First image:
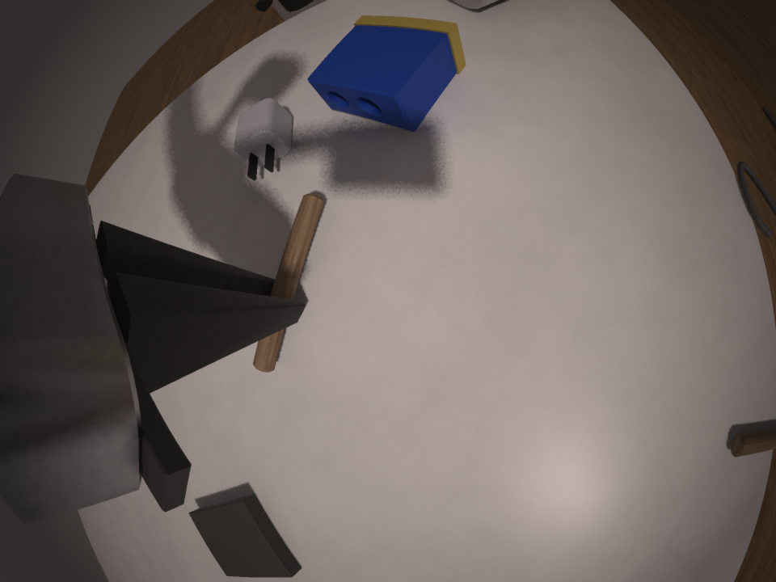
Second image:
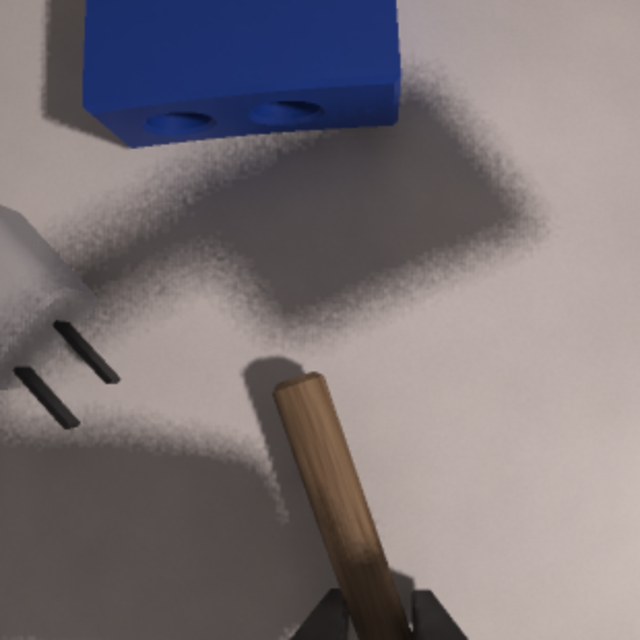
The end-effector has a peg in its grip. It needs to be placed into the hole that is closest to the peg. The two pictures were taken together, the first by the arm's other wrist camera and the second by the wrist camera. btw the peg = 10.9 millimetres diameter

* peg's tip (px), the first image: [314, 196]
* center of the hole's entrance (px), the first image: [368, 106]
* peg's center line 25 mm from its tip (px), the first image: [297, 245]
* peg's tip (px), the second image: [295, 377]
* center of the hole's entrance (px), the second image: [286, 113]
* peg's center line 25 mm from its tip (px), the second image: [336, 497]
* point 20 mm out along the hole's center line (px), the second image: [290, 211]
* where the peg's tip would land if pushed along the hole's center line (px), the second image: [284, 122]
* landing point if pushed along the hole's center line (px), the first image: [371, 113]
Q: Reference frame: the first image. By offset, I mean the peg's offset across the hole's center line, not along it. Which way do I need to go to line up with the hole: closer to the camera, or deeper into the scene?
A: Closer to the camera.
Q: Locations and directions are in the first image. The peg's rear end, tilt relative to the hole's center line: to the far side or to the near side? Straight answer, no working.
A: near side
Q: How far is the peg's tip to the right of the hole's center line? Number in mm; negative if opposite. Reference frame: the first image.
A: 3.1
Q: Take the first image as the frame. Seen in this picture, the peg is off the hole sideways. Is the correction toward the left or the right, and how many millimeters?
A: Toward the left, 3.1 mm
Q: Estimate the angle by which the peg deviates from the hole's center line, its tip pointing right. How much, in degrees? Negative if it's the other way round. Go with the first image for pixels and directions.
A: -11
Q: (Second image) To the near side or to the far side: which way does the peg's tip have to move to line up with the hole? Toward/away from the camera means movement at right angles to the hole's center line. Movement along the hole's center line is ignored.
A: near side
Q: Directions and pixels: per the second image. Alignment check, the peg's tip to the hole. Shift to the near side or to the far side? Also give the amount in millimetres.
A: 6.0 mm to the near side
